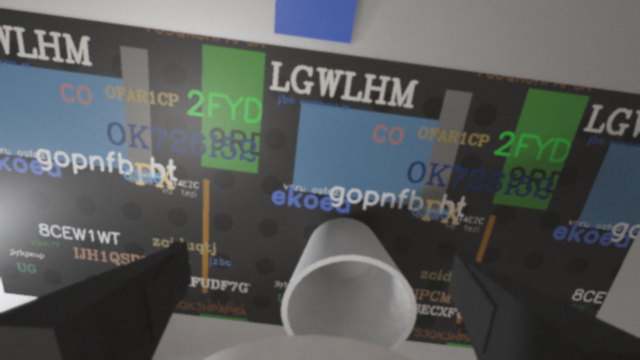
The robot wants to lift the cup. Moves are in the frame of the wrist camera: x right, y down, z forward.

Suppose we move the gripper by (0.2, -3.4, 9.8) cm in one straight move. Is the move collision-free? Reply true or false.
true

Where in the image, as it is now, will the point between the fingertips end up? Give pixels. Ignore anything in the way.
(323, 181)

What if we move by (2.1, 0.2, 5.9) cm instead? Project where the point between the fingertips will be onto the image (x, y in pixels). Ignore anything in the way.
(357, 243)

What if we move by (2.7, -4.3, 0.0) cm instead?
(388, 157)

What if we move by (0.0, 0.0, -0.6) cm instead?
(320, 272)

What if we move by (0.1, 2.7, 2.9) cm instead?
(322, 306)

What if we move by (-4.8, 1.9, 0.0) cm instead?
(199, 315)

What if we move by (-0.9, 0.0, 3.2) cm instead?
(302, 250)

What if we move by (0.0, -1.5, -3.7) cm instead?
(320, 249)
